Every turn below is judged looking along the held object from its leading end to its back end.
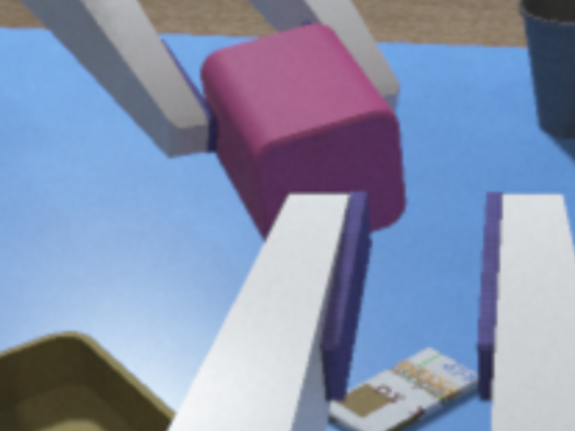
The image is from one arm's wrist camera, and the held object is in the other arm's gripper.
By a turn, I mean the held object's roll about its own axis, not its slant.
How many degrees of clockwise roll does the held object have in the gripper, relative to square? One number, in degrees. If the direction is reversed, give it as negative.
-11
